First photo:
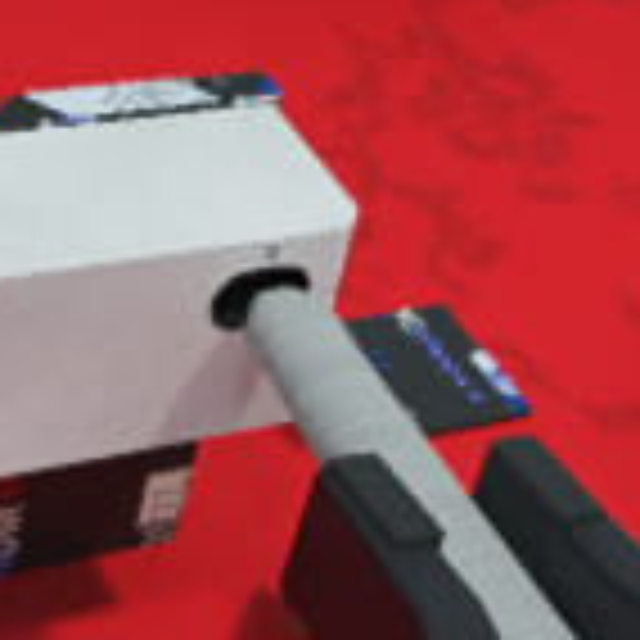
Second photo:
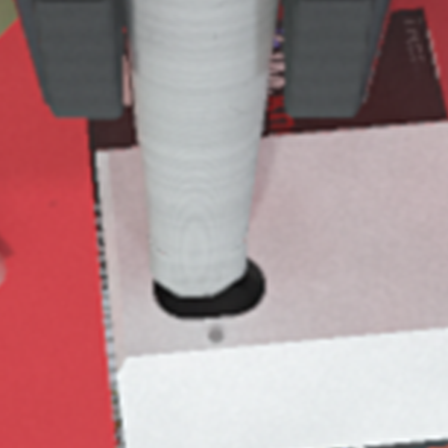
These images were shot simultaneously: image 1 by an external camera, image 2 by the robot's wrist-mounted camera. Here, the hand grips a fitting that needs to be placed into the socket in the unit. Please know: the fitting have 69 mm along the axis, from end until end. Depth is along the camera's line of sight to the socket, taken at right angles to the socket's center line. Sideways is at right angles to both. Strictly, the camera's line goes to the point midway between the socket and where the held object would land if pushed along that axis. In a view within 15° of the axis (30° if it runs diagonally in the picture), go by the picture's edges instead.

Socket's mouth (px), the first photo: (260, 297)
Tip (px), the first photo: (273, 301)
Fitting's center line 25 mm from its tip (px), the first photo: (358, 433)
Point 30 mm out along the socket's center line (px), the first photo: (370, 446)
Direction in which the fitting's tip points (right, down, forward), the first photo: [-0.43, -0.67, 0.61]
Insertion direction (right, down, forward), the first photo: [-0.46, -0.62, 0.64]
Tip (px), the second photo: (197, 282)
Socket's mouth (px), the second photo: (209, 286)
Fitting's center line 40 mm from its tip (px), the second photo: (201, 27)
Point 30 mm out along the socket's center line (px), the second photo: (209, 121)
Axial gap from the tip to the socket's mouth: 1 mm
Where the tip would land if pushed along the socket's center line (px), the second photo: (197, 287)
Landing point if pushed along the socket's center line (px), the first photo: (270, 296)
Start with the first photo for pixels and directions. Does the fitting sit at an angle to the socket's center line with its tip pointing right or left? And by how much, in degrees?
Right, 3.3°
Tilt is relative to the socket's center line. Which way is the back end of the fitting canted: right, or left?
It's canted left.
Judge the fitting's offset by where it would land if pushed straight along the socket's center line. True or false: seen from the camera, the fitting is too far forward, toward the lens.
False
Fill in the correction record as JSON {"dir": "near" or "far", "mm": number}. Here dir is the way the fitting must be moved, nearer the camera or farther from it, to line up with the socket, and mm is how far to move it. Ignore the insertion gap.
{"dir": "near", "mm": 1}
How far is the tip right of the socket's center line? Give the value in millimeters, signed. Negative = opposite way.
1
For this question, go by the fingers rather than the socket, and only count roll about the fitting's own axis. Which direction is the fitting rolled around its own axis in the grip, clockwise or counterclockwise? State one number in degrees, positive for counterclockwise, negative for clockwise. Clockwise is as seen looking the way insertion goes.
6.7
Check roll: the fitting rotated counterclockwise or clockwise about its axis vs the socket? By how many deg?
Counterclockwise, 0.8°
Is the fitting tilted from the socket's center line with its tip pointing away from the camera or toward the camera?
Toward
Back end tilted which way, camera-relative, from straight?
Away from the camera.
